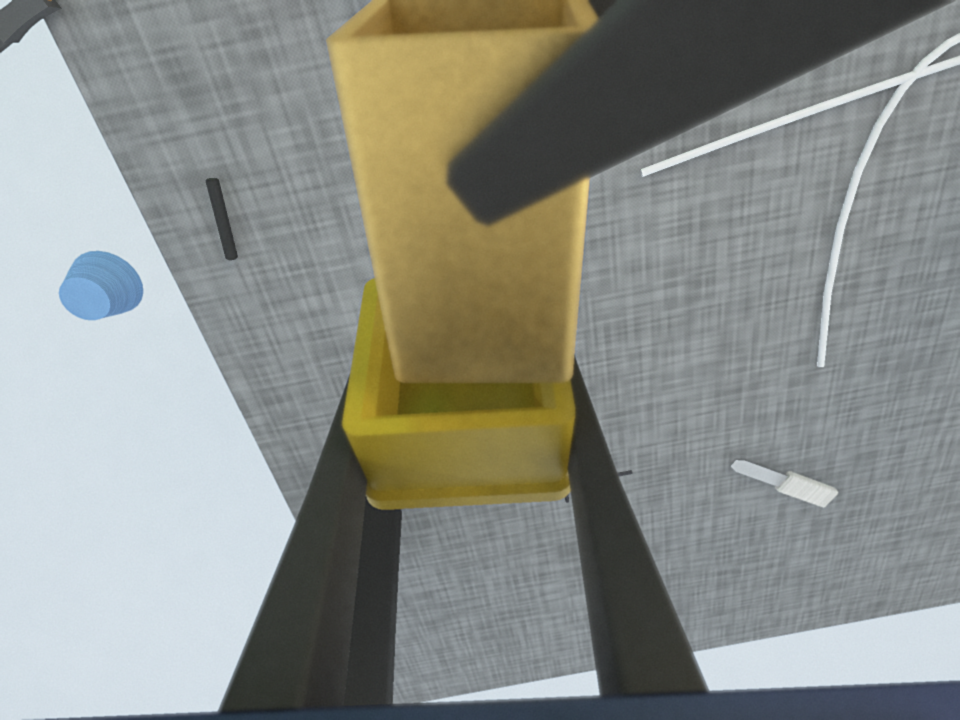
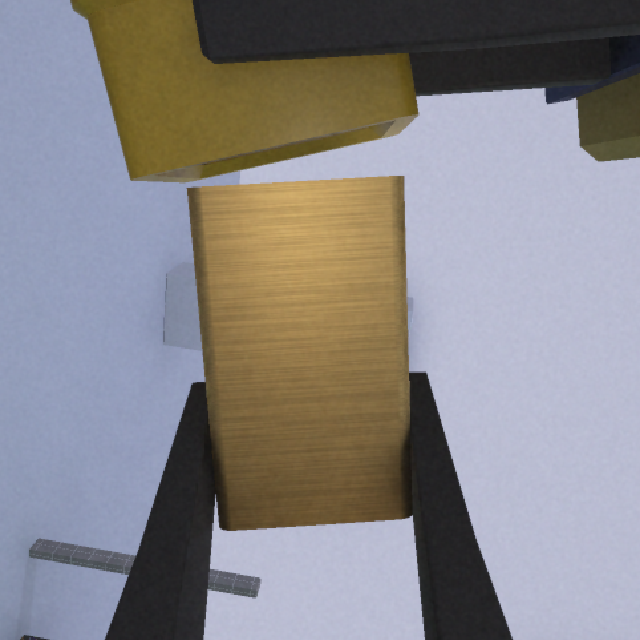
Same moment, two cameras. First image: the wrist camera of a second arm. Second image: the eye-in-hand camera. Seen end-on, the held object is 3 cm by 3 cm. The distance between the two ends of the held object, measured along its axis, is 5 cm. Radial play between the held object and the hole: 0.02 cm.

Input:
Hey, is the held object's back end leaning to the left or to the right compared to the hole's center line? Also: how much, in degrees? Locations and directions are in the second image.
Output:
9° left

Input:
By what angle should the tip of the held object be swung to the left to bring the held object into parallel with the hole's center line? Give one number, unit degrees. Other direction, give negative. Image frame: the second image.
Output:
9

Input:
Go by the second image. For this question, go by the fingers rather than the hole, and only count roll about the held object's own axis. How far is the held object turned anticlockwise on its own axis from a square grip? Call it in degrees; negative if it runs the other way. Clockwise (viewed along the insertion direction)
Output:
-4

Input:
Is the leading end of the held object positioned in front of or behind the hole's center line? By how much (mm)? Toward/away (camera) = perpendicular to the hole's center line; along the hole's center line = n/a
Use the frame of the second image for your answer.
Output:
6 mm in front

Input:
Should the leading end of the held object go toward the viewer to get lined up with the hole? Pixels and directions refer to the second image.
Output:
No

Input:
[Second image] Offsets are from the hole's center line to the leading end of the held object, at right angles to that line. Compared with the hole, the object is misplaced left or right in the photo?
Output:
Right

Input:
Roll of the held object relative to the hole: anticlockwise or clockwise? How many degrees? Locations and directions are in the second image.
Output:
4° clockwise
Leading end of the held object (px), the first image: [485, 327]
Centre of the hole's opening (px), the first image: [457, 341]
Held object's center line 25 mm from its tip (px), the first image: [479, 200]
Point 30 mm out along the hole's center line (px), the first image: [440, 211]
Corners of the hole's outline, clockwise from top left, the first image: [387, 292], [529, 284], [543, 400], [373, 409]
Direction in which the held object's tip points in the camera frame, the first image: [0.05, 0.75, 0.66]
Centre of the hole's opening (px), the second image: [282, 154]
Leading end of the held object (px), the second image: [295, 183]
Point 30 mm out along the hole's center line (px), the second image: [321, 334]
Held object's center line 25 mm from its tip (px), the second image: [304, 342]
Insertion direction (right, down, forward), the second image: [-0.21, -0.95, -0.24]
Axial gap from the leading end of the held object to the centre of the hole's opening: 5 mm
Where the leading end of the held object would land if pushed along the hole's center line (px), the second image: [288, 150]
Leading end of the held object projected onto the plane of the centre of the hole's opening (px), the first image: [487, 344]

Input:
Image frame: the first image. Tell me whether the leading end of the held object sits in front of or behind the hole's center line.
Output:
In front

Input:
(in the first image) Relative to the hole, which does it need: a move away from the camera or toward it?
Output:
away
